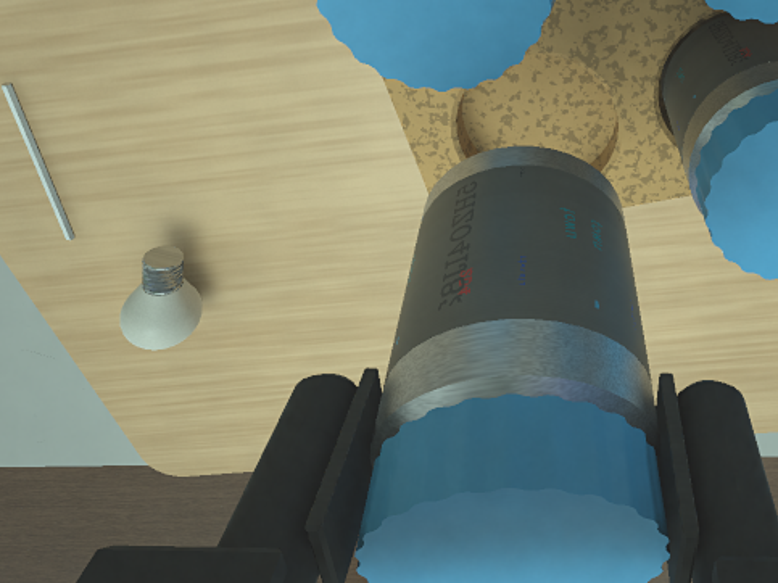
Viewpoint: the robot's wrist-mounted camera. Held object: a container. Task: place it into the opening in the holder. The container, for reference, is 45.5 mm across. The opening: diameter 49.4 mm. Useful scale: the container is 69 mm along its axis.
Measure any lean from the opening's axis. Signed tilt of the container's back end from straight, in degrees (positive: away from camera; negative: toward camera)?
+6.8°
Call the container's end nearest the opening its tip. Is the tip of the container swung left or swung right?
It's swung left.
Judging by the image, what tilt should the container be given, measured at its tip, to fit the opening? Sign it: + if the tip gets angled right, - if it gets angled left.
4.0°
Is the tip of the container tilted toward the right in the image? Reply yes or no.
no
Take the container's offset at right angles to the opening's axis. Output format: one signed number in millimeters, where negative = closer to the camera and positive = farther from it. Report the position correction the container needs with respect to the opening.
2.6
